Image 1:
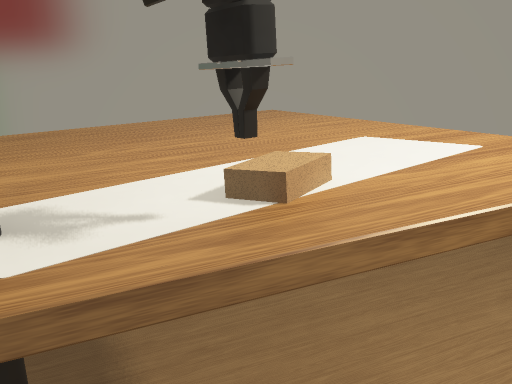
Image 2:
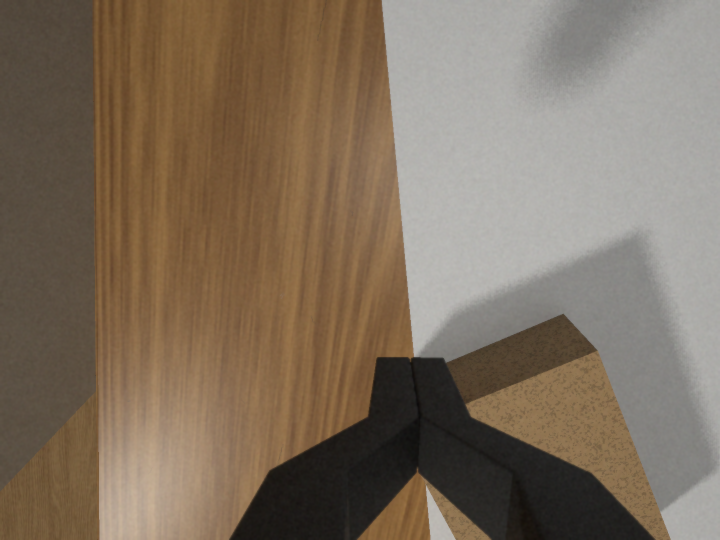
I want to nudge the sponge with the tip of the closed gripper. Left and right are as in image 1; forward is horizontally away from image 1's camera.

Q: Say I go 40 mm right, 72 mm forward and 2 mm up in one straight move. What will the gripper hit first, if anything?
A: Nothing
